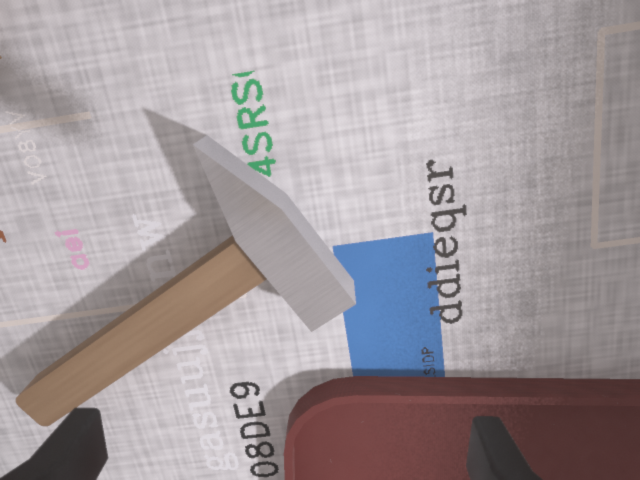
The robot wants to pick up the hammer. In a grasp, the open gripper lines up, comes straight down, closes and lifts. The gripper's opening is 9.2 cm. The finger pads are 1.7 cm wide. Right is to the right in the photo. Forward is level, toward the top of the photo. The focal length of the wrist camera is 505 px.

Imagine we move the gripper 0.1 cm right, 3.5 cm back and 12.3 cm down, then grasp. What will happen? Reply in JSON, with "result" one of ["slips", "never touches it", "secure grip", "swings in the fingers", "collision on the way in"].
{"result": "collision on the way in"}
